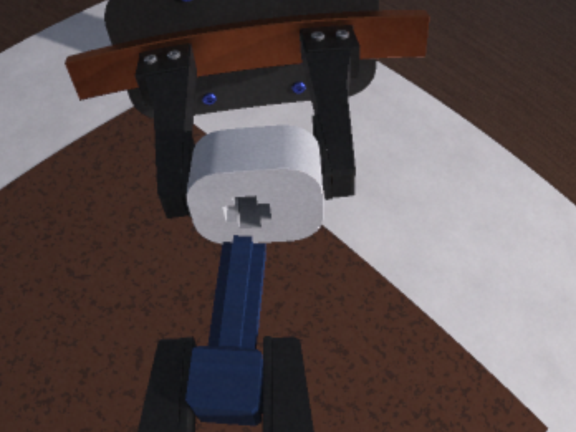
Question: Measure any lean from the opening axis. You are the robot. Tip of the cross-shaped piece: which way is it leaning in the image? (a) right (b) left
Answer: a
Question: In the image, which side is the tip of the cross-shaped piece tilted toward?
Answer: Right
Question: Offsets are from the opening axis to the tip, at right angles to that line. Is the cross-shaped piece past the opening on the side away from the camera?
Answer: Yes
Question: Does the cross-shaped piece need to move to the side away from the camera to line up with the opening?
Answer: No
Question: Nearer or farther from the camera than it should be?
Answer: farther
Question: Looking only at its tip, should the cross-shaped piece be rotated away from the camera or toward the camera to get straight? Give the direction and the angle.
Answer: Away from the camera, 6°
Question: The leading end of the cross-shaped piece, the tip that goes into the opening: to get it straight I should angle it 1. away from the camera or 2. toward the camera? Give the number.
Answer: 1
